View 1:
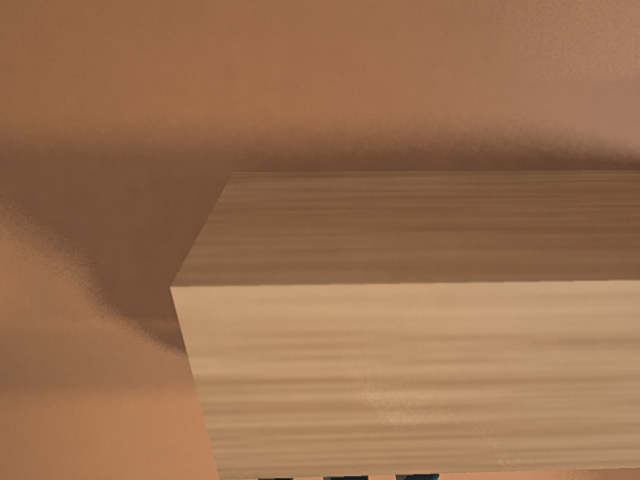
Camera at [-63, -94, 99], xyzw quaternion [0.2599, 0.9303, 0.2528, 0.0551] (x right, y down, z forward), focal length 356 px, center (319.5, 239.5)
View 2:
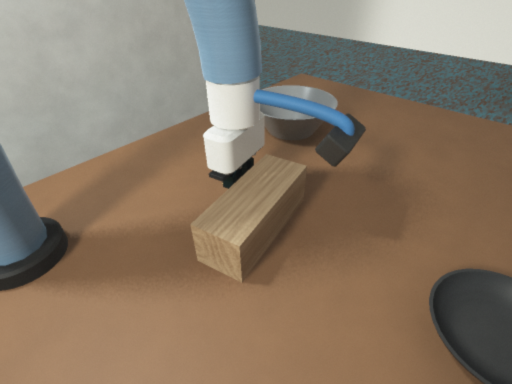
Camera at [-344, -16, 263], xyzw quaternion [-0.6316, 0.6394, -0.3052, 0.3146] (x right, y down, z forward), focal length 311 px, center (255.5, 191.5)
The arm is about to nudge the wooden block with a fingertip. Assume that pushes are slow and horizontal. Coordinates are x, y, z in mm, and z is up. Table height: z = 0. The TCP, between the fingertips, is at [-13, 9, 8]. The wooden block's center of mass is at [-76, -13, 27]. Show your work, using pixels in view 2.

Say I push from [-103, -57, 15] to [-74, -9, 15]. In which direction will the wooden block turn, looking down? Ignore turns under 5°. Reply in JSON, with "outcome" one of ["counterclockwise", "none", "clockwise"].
Center of mass: [255, 210]
Path: [296, 233] to [252, 216]
The line of the push goes through the center of mass.
That leaves almost no lever to turn it.
Answer: {"outcome": "none"}
